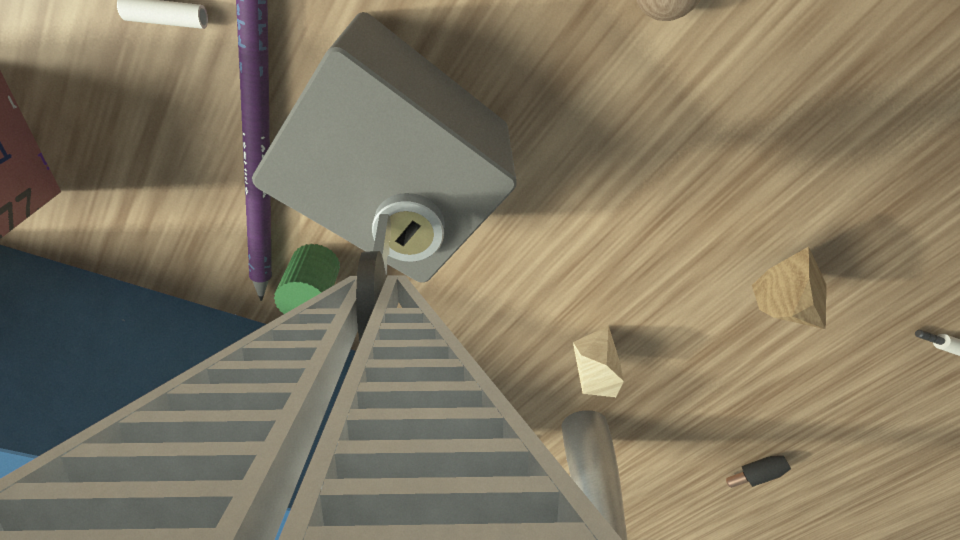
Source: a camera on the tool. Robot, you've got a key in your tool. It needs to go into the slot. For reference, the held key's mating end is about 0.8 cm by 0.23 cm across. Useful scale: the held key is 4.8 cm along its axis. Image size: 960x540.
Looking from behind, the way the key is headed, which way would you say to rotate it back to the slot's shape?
Clockwise.
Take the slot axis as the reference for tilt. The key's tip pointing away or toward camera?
away
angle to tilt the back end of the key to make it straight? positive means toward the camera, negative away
-4°
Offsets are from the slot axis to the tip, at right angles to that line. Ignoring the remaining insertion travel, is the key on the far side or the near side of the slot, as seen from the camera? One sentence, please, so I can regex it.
It is on the near side.
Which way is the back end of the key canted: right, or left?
It's canted right.
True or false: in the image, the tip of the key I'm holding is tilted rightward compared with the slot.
False
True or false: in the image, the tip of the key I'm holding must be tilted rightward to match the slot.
True
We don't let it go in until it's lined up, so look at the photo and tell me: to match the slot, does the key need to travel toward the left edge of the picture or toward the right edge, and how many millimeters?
Toward the right edge, 6.2 mm
